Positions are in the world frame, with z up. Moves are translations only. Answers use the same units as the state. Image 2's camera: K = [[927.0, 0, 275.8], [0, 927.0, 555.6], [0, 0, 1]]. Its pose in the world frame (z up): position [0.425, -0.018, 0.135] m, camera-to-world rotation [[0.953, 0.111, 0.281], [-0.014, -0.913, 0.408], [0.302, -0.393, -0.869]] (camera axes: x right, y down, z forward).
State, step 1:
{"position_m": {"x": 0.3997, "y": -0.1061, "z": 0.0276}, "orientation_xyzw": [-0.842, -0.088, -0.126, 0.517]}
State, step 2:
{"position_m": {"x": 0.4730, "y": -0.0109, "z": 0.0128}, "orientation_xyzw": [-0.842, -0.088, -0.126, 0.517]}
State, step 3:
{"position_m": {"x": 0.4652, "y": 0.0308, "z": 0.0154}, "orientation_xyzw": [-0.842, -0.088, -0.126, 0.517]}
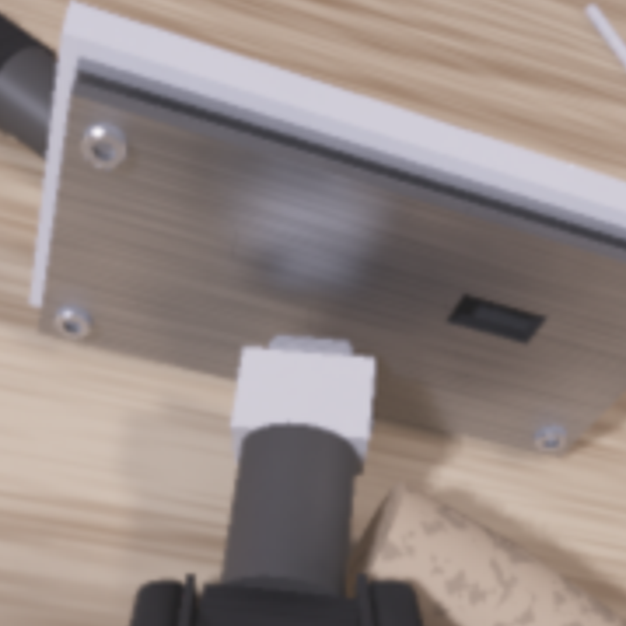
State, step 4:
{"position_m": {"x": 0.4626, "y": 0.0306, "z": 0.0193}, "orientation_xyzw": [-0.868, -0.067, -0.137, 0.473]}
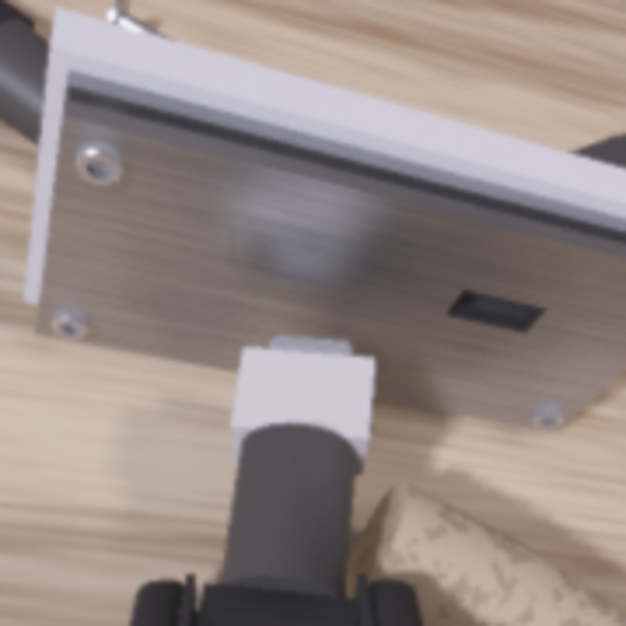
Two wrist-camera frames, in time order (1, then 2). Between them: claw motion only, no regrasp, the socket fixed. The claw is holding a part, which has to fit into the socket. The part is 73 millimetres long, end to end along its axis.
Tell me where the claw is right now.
{"x": 0.4626, "y": 0.0306, "z": 0.0193}
